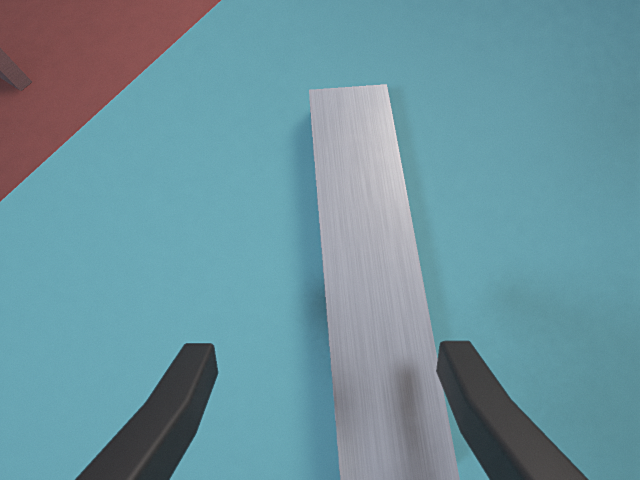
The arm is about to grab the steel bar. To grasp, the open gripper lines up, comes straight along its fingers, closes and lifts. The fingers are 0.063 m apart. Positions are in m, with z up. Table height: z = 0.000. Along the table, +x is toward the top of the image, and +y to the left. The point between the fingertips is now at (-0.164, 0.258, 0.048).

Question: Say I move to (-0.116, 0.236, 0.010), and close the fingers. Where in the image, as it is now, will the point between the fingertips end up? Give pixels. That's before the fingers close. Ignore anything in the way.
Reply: (377, 248)

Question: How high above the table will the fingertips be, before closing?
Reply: 0.010 m

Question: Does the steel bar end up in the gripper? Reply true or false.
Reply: true
